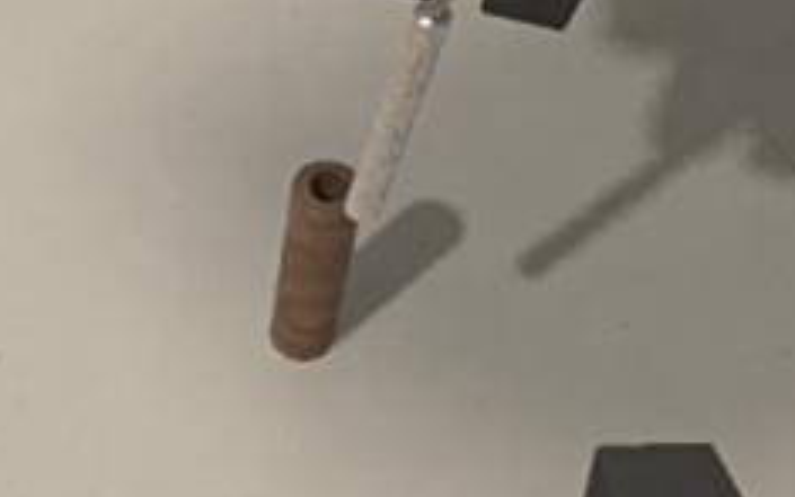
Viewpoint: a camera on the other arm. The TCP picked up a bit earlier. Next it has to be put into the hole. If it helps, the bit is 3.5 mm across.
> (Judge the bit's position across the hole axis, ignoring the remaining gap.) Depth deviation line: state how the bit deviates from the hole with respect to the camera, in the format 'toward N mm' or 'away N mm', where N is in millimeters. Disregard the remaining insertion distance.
toward 15.3 mm

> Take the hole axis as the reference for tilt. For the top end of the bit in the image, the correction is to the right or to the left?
left

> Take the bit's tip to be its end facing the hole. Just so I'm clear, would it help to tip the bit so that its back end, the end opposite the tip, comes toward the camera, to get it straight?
Yes

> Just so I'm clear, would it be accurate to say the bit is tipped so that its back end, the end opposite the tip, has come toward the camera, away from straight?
No

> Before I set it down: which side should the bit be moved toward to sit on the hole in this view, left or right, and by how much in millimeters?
Left, 3.9 millimeters

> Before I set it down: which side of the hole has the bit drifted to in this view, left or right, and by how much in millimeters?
Right, 3.9 millimeters

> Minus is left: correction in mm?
-3.9 mm
